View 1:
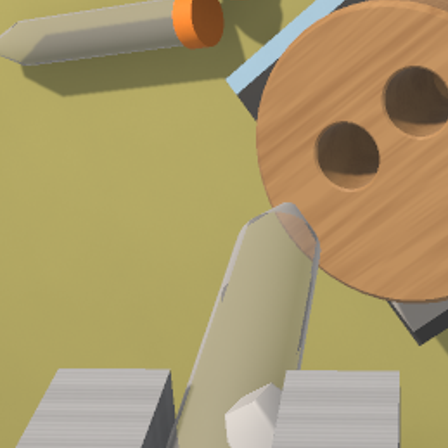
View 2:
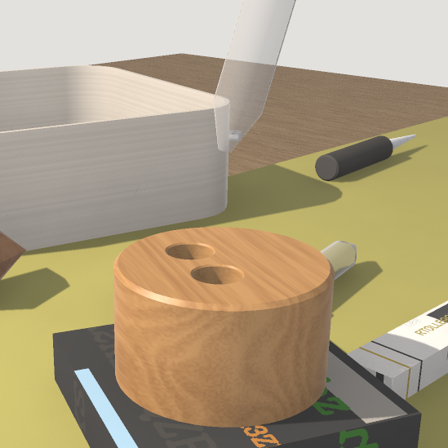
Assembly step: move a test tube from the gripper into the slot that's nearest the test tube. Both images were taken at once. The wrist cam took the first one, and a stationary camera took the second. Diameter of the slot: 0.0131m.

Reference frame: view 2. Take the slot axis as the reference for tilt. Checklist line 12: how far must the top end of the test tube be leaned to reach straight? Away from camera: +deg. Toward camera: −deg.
-15°
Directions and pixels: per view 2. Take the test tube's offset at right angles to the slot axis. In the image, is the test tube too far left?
No
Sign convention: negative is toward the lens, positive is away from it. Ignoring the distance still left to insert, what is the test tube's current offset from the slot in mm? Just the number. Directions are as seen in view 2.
3
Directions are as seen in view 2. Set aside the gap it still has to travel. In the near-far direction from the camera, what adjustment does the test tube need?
Move it nearer the camera.
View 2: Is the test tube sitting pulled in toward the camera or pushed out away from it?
Pushed out away from the camera, 3 mm.
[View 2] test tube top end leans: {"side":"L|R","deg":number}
{"side":"R","deg":15}
